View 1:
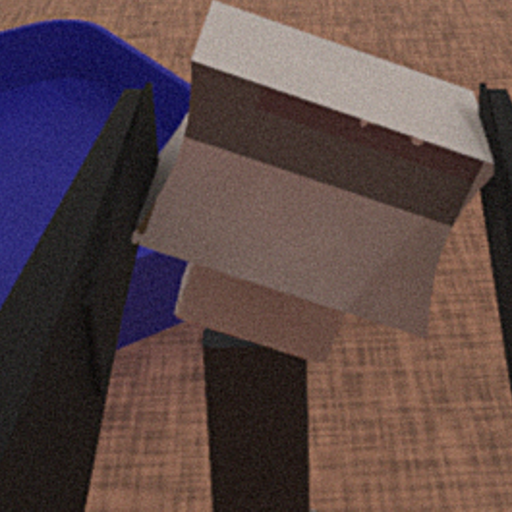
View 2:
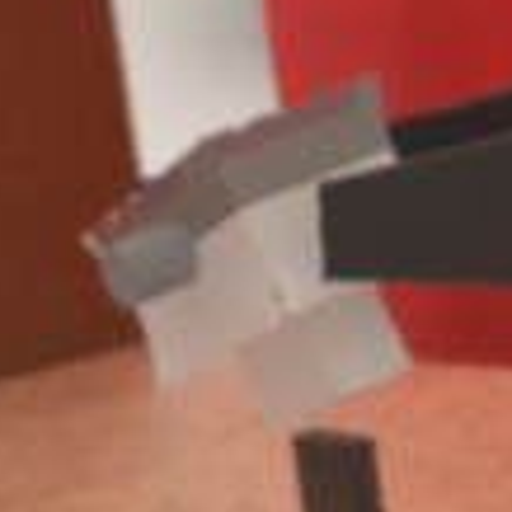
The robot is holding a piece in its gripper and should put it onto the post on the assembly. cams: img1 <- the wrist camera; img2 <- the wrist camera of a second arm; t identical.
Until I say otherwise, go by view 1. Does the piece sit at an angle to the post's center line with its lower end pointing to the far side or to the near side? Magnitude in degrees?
near side, 6 degrees
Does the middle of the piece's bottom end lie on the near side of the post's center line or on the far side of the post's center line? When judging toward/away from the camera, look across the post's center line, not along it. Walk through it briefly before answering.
View 1: lower end at (252, 320), post at (254, 335)
View 2: lower end at (343, 400), post at (331, 436)
Let g be the gap along the axis, d the offset away from view 1's camera, and s the offset to the right in view 1
s ≈ -0.2 mm
In view 1 it looks 1.6 mm out along the axis: 0.8 g + 0.59 d = 1.6
In view 2 it looks 3.9 mm out along the axis: 0.98 g - 0.15 d + 0.17 s = 3.9
Solving: g = 3.7 mm, d = -2.3 mm
Final answer: near side
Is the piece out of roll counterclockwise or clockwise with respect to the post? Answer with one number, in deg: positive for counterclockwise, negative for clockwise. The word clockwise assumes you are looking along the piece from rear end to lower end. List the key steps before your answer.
Across its lower end, its midline runs from (178, 297) to (325, 344)
Matched to the post, that would run from (177, 297) to (325, 343)
So it's rolled about 1° clockwise
Final answer: -1
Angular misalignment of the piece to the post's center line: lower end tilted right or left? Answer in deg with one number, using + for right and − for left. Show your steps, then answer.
Lower end at (252, 320)
30 mm back along its center line: (344, 81)
If it were straight, that would be at (242, 79)
The difference has a component of 102.7 px right
At about 9.53 px/mm, that's 102.7 / 9.53 = 10.8 mm
Its rear end leans asin(10.8 / 30) = 21° that way, so its lower end points left
Final answer: -21
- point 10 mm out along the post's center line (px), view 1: (252, 262)
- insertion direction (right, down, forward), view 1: [0.00, 0.92, 0.40]
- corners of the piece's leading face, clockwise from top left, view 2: (274, 434), (350, 396), (414, 364), (336, 404)
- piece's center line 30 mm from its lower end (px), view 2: (226, 162)
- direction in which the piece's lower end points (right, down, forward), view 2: [0.44, 0.89, 0.09]
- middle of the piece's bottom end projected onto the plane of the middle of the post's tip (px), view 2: (347, 431)
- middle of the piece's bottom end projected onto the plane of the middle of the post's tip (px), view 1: (253, 347)
